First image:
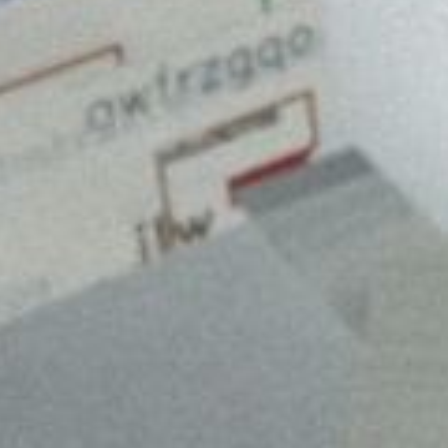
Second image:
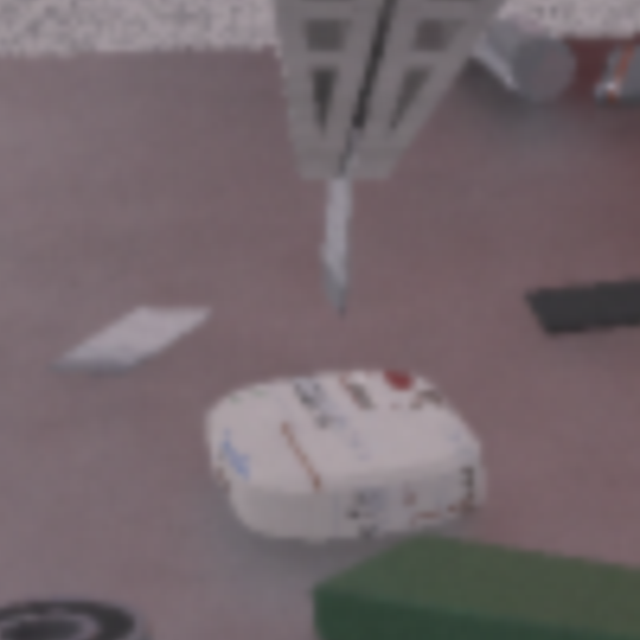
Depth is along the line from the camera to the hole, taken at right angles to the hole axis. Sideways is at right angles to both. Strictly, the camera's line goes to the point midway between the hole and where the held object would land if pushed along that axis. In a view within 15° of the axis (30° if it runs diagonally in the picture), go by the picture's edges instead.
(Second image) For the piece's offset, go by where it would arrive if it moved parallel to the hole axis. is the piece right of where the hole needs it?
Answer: no
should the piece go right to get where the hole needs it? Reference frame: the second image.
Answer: yes
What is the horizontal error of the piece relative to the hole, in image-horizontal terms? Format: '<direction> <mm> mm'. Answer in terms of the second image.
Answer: left 3 mm
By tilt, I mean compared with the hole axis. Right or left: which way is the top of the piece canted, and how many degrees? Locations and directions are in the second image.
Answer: Right, 8 degrees
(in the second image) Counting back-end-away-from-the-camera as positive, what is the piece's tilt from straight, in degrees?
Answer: -2 degrees
